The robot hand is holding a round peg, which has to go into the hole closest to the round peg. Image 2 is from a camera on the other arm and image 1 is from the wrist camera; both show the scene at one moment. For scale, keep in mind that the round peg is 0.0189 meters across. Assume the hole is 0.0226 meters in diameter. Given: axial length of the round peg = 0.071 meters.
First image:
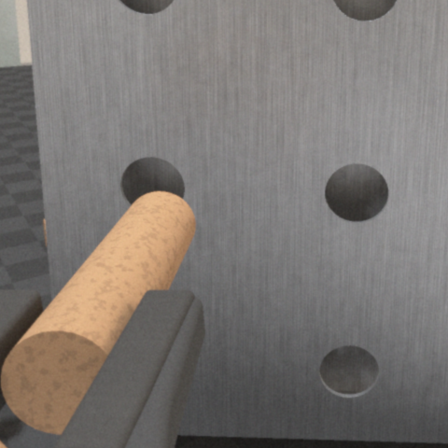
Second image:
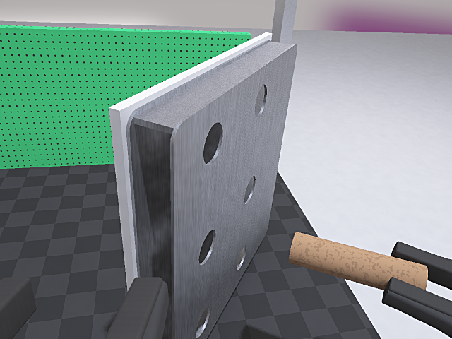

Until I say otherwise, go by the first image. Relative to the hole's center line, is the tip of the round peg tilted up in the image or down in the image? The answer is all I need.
down

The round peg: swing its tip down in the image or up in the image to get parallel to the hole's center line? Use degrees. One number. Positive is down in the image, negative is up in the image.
-3

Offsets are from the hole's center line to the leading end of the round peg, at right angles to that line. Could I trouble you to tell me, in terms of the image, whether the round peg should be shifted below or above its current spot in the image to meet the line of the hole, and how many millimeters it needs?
Below, 8 mm
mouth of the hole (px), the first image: [152, 187]
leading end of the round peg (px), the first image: [161, 224]
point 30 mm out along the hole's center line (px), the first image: [124, 223]
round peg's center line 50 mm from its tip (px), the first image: [101, 318]
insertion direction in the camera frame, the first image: [0.00, -0.24, 0.97]
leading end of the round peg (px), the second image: [292, 247]
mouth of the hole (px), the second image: [207, 247]
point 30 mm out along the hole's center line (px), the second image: [253, 264]
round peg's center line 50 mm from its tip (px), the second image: [381, 271]
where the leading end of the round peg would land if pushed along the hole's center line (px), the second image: [219, 221]
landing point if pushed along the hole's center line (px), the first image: [199, 166]

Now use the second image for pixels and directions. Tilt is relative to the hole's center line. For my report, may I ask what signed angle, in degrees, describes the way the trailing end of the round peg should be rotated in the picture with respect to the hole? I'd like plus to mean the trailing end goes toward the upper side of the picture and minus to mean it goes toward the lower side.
-4°

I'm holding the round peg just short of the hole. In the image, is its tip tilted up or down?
Down
